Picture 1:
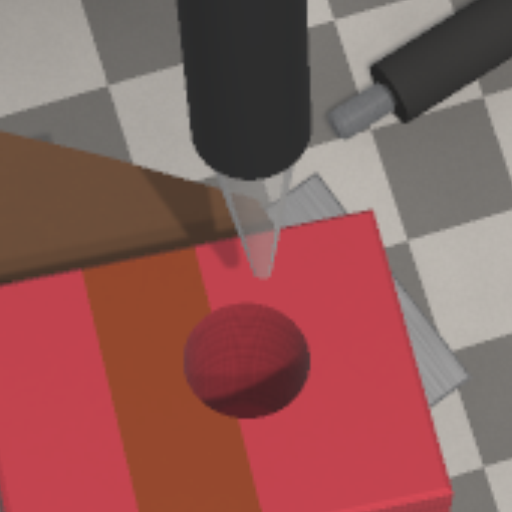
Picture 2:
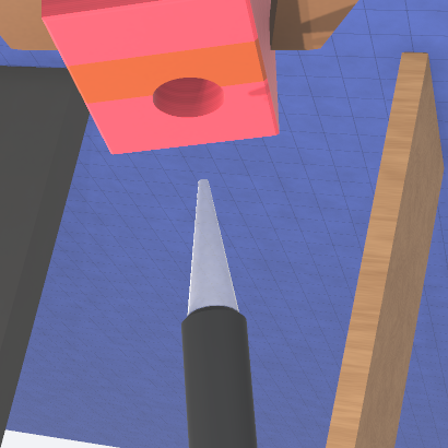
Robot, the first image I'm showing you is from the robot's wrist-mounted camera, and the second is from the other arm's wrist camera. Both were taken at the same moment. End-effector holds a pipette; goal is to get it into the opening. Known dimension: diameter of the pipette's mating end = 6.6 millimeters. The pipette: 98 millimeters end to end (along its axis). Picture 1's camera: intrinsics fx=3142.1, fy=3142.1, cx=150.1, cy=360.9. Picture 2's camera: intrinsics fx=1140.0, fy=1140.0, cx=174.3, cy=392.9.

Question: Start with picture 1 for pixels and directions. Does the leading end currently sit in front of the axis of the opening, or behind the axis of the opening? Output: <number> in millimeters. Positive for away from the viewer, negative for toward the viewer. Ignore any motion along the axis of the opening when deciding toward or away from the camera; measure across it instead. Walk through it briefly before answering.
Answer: Picture 1: leading end at [262, 271], opening at [246, 360]
Picture 2: leading end at [203, 181], opening at [188, 98]
Let g be the gap along the axis, d the offset away from picture 1's camera, and s the offset to the right in picture 1
s ≈ 0.9 mm
In picture 1 it looks 6.6 mm out along the axis: 0.42 g + 0.91 d = 6.6
In picture 2 it looks 10.6 mm out along the axis: 0.85 g + 0.05 d + 0.53 s = 10.6
Solving: g = 11.8 mm, d = 1.8 mm
Final answer: 1.8

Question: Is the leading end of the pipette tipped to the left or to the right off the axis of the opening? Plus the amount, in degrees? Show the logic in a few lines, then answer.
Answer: Leading end at [262, 271]
30 mm back along its center line: [245, 51]
If it were straight, that would be at [270, 65]
The difference has a component of 25.9 px to the left
At about 15.47 px/mm, that's 25.9 / 15.47 = 1.7 mm
Its tail end leans asin(1.7 / 30) = 3° that way, so its leading end points to the right
Final answer: right, 3 deg

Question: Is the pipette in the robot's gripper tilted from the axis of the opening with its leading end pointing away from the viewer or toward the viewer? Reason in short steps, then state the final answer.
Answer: If it were straight, the pipette would be seen about 26° from end-on
It's seen about 28° from end-on
Its tail end leans 28 - 26 = 2° away from the viewer, so its leading end points toward the viewer
Final answer: toward
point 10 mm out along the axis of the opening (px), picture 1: [248, 303]
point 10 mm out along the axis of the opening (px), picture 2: [190, 165]
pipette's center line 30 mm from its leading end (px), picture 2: [219, 395]
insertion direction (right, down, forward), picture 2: [-0.02, -0.95, 0.30]
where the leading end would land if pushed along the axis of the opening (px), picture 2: [201, 102]
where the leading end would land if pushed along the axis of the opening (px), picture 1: [259, 340]
